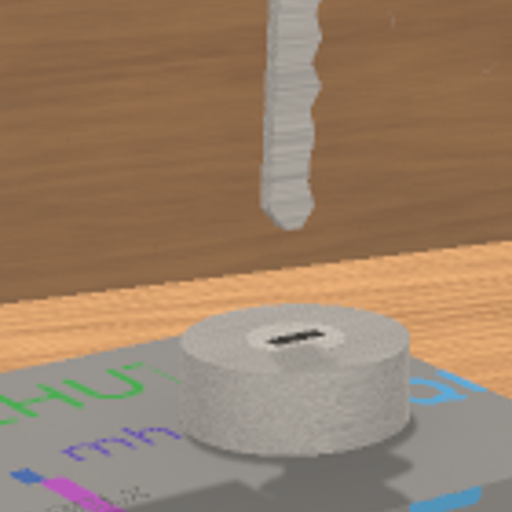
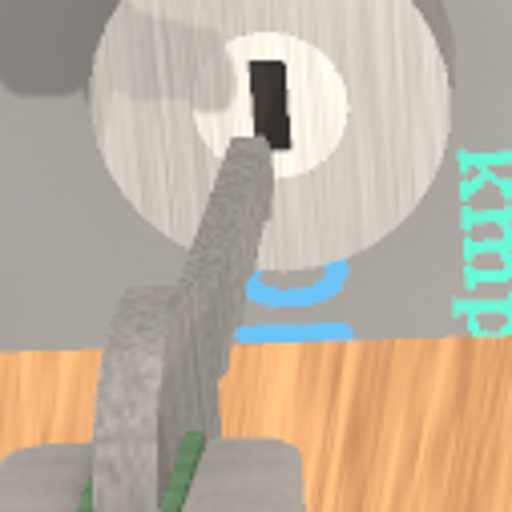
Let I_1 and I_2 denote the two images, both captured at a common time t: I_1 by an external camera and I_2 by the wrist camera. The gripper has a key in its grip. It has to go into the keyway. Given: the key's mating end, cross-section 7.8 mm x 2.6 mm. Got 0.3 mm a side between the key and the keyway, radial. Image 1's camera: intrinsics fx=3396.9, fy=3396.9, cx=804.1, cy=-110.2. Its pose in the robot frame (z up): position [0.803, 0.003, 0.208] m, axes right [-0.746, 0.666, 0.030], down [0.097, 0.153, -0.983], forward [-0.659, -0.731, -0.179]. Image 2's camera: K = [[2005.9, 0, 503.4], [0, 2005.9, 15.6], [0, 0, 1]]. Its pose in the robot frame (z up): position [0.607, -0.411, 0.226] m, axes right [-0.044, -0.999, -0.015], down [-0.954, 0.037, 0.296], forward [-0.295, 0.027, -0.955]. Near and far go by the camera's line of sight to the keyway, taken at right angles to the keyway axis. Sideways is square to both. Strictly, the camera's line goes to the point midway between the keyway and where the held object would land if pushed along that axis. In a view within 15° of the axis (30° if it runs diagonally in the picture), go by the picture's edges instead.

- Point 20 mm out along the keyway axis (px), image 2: (238, 191)
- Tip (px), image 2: (257, 166)
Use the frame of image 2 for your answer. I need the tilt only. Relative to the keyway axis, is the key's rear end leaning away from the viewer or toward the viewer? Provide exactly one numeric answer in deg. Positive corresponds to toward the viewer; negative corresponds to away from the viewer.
-2
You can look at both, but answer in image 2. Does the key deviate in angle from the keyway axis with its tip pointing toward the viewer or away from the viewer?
Toward
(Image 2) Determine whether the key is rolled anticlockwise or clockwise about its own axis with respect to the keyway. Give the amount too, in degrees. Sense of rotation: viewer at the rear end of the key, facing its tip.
0°
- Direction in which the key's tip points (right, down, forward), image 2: [0.01, -0.34, 0.94]
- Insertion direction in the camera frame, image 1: [-0.03, 0.98, 0.18]
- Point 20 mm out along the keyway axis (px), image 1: (296, 200)
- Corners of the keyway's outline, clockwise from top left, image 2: (248, 61), (284, 59), (292, 149), (255, 151)
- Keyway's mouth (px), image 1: (295, 337)
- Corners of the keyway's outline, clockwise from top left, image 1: (263, 340), (314, 329), (327, 335), (276, 346)
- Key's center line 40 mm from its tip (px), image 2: (172, 427)
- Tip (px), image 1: (288, 226)
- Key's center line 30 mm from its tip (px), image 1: (297, 16)
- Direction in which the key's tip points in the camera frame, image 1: [-0.06, 0.99, 0.15]
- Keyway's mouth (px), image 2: (270, 105)
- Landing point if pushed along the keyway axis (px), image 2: (280, 99)
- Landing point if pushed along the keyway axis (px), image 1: (288, 336)
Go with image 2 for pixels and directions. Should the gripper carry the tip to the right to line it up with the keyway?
No
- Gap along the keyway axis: 16 mm
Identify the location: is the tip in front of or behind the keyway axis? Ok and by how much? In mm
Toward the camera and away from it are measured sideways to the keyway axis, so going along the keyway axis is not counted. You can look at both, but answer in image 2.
In front, 1 mm
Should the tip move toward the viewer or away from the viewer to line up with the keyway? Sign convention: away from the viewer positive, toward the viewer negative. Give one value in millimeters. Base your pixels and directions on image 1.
-1
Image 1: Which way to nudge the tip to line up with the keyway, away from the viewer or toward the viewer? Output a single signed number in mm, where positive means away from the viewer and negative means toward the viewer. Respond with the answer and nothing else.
-1
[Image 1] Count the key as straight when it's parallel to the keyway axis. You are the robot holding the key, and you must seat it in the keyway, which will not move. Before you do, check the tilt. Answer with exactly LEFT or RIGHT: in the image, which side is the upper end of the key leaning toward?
RIGHT
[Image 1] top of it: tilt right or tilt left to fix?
left
